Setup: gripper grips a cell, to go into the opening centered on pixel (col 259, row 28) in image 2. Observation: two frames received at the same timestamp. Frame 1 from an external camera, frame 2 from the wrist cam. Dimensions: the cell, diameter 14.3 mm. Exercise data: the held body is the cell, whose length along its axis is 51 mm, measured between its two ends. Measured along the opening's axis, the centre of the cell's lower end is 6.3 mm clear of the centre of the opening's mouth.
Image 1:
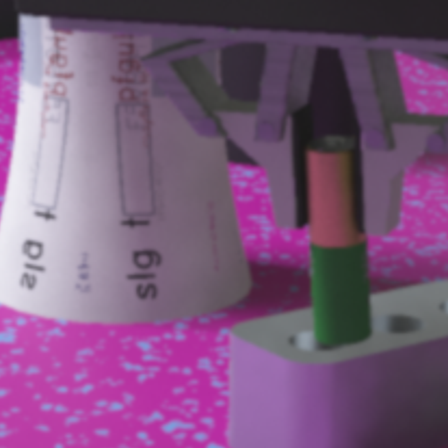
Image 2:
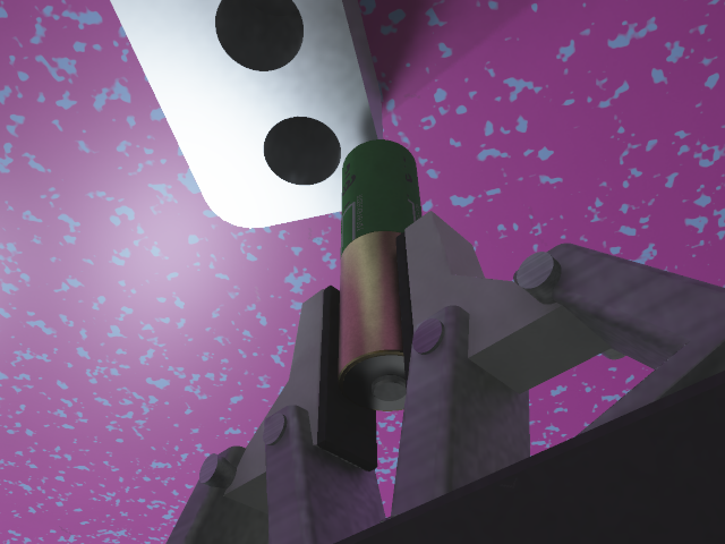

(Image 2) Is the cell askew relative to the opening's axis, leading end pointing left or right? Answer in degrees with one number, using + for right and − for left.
-1
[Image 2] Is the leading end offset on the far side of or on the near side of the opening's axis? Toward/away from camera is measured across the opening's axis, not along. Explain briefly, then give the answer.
Image 2: leading end at (379, 169), opening at (259, 28)
Image 1: leading end at (343, 335), opening at (395, 323)
Let g be the gap along the axis, d the offset away from image 2's camera, and s the offset to the right in image 2
s ≈ 24.6 mm
In image 2 it looks 15.3 mm out along the axis: 0.36 g + 0.9 d - 0.26 s = 15.3
In image 1 it looks -3.5 mm out along the axis: 0.95 g - 0.1 d - 0.3 s = -3.5
Solving: g = 6.4 mm, d = 21.6 mm
Answer: far side
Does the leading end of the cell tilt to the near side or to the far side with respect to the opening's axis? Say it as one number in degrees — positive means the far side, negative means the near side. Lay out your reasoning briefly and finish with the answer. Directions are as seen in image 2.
If it were straight, the cell would be seen about 31° from end-on
It's seen about 36° from end-on
Its back end leans 36 - 31 = 5° to the far side, so its leading end points to the near side
Answer: -5
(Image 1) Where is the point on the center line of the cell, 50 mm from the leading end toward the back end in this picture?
(333, 143)
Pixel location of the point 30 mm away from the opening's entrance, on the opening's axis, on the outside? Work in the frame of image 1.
(400, 214)
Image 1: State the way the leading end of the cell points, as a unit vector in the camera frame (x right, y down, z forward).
[0.00, 0.95, 0.33]
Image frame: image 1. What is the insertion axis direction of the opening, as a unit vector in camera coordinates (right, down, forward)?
[-0.07, 0.96, 0.27]
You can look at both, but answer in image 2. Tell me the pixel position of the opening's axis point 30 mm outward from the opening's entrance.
(233, 104)
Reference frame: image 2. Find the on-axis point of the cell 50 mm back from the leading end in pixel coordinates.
(389, 384)
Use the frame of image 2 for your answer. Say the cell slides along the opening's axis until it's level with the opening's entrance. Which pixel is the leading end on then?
(378, 153)
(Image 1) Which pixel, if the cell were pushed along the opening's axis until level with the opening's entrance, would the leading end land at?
(342, 359)
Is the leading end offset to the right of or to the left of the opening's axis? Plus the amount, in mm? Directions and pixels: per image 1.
left, 13.3 mm
